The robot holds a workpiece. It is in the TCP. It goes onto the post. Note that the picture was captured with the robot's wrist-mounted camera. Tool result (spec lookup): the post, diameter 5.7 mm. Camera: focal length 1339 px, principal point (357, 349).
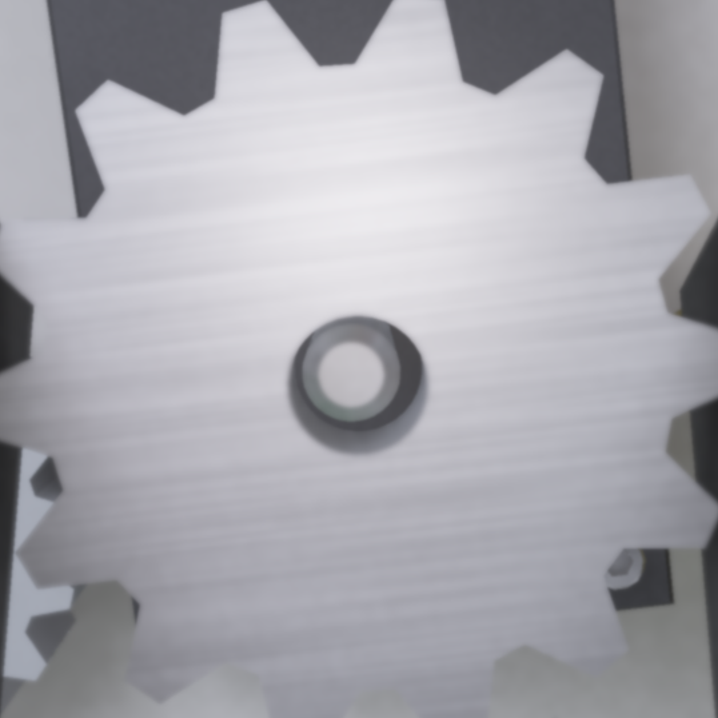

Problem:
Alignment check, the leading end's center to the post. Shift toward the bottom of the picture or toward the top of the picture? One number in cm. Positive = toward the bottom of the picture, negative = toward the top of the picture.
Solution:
0.04
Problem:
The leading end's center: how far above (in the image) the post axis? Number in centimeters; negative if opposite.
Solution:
0.04
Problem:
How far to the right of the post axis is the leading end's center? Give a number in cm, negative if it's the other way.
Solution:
0.04
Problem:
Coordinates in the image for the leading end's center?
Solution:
(358, 368)
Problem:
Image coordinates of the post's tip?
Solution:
(351, 374)
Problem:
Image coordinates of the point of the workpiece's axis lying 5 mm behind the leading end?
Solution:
(358, 379)
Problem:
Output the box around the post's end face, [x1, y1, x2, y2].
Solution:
[319, 342, 383, 406]
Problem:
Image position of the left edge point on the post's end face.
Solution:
(319, 374)
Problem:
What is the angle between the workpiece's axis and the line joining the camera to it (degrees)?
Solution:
7
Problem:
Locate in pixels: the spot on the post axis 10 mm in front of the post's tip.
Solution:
(350, 399)
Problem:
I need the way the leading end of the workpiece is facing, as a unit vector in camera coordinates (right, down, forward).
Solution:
[0.00, -0.10, 0.99]
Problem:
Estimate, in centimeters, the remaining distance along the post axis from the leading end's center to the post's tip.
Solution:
Unclear from nearly end-on: roughly 0.00 to 0.30 cm. A look from the side would help.
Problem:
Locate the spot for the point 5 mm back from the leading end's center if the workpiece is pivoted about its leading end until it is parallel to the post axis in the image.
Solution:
(358, 379)
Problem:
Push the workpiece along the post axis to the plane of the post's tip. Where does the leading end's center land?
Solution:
(358, 368)
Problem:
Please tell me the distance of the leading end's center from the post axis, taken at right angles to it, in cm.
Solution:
0.06
